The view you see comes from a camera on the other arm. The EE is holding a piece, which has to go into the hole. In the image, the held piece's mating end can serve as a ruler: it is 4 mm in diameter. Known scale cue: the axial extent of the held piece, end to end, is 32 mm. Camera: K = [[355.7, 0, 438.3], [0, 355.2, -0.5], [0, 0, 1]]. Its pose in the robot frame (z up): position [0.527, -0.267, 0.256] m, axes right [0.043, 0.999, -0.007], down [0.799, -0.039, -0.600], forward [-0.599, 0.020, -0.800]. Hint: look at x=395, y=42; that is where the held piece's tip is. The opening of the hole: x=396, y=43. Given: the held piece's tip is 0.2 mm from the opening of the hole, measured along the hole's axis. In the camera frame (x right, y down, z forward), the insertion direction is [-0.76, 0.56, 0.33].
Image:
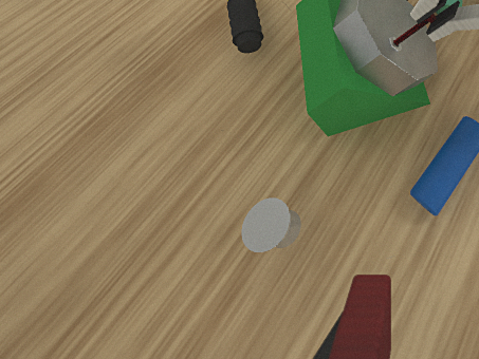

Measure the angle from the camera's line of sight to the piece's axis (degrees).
61°

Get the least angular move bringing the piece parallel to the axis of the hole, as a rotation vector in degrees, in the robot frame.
[0, 0, 0]

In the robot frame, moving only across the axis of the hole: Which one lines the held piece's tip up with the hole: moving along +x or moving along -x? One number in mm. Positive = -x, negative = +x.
-0.2

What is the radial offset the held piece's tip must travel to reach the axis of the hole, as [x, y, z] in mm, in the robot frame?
[0.2, 0.4, -0.4]

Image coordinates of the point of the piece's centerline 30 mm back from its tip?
x=430, y=17

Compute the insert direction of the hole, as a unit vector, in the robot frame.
[0.22, -0.77, -0.60]

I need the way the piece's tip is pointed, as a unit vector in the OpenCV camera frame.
[-0.76, 0.56, 0.34]

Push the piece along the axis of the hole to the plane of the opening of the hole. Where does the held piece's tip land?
x=395, y=42

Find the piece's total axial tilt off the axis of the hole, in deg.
0°
